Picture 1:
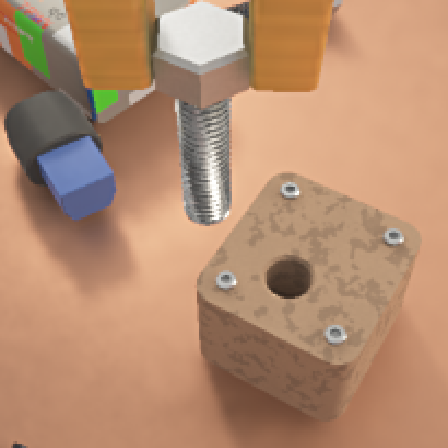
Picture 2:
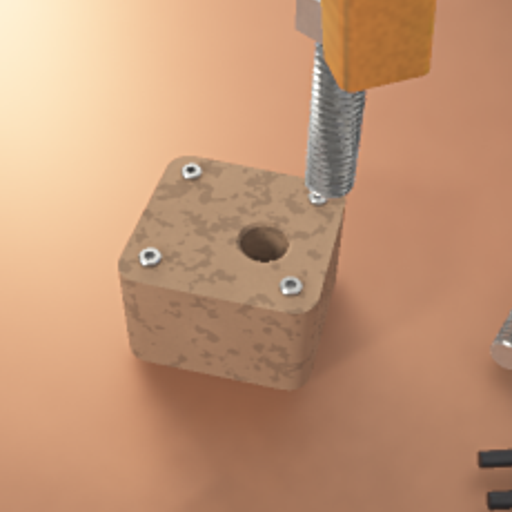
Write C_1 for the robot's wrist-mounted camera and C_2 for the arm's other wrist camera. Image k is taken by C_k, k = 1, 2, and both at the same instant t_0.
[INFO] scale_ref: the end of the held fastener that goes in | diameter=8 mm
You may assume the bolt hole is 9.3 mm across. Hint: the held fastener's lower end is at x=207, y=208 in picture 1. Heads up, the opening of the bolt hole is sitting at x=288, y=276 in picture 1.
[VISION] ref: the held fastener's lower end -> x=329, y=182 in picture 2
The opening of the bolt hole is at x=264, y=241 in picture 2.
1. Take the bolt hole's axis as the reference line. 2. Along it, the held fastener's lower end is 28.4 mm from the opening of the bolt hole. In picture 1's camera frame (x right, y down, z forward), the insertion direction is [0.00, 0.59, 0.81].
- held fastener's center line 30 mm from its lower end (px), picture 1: x=202, y=69
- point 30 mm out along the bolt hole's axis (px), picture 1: x=298, y=176
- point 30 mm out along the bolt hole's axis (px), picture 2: x=268, y=119
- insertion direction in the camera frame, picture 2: [-0.12, 0.71, 0.70]
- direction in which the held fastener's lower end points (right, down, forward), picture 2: [-0.12, 0.71, 0.70]
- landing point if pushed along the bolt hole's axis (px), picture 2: x=317, y=295
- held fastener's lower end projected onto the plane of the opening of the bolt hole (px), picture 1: x=210, y=300

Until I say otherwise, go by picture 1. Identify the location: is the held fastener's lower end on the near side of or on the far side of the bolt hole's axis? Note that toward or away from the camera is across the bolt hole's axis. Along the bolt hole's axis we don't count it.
near side

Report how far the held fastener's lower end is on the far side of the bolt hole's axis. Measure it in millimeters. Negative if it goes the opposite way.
-6.1
